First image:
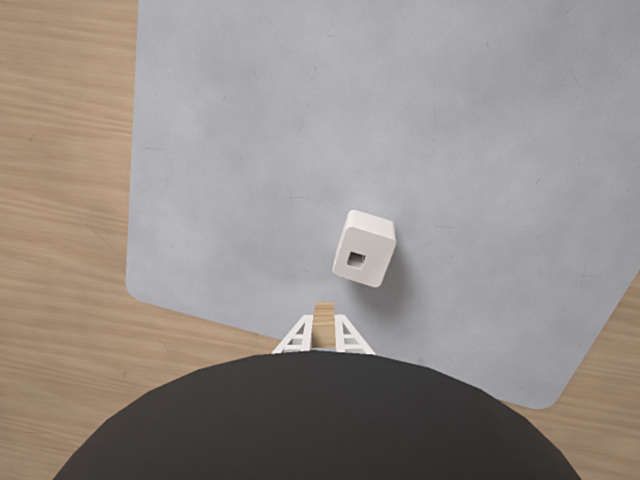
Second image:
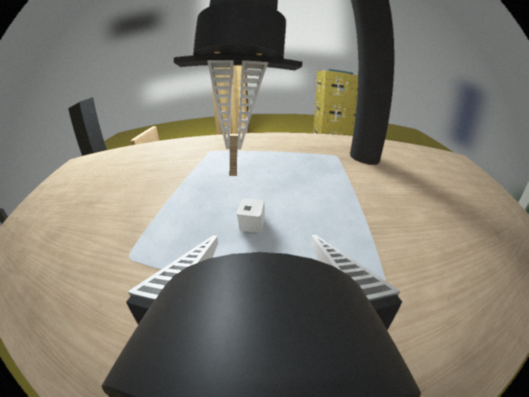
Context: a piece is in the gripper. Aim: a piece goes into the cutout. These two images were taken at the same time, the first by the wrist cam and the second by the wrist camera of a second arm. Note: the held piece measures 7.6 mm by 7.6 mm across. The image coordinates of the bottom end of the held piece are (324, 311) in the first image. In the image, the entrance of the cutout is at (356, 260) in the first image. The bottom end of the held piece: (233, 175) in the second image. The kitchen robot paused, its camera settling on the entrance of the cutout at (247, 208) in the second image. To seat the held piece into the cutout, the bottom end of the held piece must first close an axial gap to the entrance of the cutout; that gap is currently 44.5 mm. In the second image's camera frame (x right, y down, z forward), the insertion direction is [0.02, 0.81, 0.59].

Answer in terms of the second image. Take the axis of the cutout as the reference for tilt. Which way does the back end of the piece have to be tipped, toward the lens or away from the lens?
Toward the lens

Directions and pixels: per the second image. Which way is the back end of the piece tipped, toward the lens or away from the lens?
Away from the lens

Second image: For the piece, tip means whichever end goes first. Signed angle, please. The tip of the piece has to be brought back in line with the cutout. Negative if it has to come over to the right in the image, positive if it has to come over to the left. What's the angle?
-7°

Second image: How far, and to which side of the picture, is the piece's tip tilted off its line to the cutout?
7° to the left

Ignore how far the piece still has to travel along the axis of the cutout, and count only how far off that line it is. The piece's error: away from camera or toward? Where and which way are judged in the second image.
Toward the camera.

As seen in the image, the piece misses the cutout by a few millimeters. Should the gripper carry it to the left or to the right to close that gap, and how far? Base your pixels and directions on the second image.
To the right, 11 mm

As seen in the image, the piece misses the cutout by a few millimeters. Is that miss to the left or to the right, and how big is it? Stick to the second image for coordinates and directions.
To the left, 11 mm

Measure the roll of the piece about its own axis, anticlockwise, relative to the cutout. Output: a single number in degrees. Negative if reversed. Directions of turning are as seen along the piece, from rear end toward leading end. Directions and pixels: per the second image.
18

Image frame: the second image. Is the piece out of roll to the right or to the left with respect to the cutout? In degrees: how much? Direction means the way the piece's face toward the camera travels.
18° right
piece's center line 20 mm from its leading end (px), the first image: (324, 322)
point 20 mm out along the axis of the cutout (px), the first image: (354, 278)
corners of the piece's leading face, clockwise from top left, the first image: (315, 302), (333, 302), (333, 320), (315, 320)
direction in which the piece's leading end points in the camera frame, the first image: [0.01, -0.03, 1.00]
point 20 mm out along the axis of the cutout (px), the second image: (246, 193)
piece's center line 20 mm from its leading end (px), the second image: (233, 155)
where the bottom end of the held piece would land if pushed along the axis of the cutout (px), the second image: (237, 210)
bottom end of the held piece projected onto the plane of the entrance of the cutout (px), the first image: (334, 264)
